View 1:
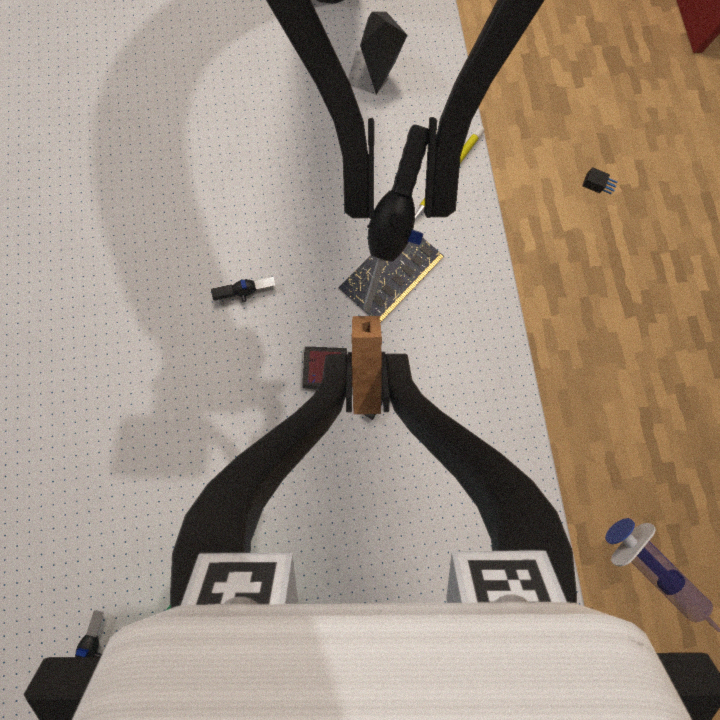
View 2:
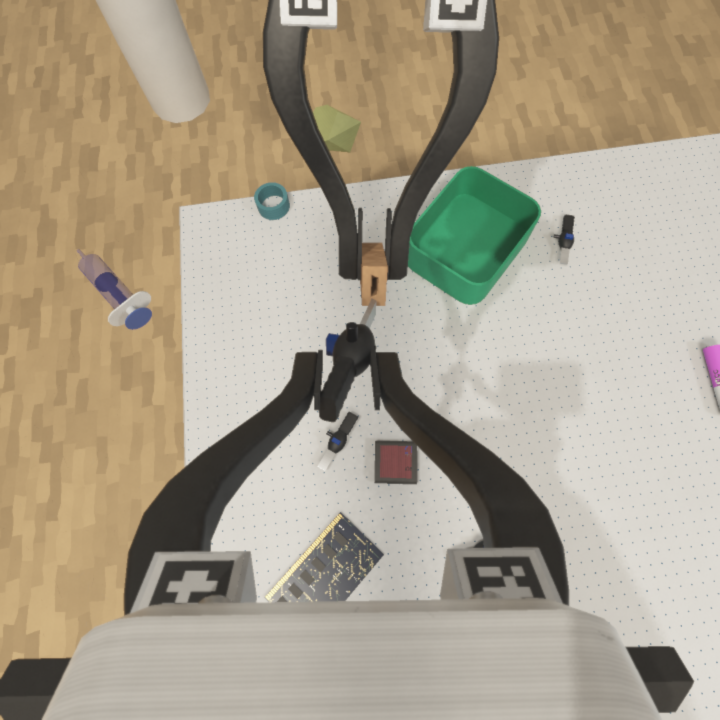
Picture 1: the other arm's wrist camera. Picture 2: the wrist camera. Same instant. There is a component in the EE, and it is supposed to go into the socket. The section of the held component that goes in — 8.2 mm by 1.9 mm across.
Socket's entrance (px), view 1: [366, 326]
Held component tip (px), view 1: [366, 309]
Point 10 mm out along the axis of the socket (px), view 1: [366, 297]
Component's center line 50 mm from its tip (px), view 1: [412, 155]
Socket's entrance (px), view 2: [374, 286]
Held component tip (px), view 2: [374, 306]
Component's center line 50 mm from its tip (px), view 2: [334, 393]
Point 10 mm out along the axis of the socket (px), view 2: [375, 297]
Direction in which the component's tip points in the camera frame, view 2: [0.27, -0.63, 0.73]
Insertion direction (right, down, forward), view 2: [-0.03, -0.52, 0.85]
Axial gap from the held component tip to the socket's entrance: 3 mm
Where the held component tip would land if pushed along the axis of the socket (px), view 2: [373, 303]
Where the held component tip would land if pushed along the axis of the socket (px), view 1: [366, 317]
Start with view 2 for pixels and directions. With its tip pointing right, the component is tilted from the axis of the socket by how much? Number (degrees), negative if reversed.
+18.3
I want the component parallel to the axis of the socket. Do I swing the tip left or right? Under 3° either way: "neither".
Left
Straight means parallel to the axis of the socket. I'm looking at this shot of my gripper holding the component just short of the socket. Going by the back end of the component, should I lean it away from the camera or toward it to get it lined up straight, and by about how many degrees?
Toward the camera, 6.8°
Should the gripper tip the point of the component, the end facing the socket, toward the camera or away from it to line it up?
Away from it
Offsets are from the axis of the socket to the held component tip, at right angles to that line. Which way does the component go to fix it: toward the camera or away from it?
Toward the camera, 7 mm.
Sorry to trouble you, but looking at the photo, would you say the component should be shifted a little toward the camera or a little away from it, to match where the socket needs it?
toward
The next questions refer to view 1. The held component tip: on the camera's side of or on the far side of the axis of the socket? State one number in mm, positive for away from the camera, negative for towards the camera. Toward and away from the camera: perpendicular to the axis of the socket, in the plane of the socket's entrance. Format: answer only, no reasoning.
+7
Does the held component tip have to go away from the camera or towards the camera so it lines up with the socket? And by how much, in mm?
Towards, 7 mm
